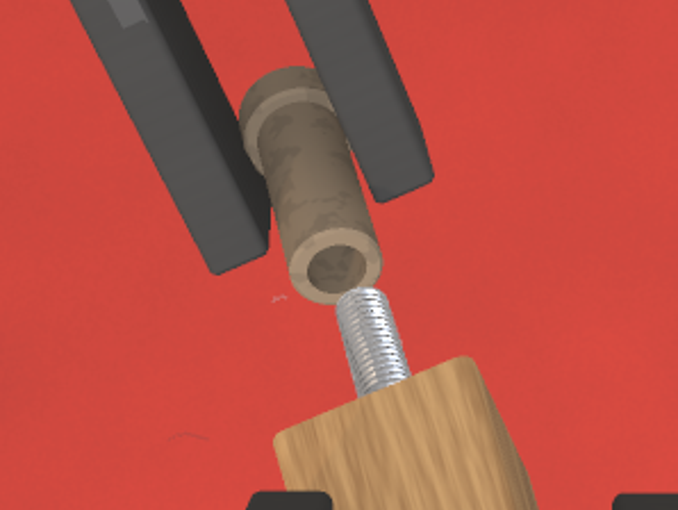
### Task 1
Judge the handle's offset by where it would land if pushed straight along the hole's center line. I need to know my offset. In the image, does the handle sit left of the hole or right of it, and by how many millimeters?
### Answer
Right of it, 1.5 mm

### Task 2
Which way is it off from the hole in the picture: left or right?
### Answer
Right
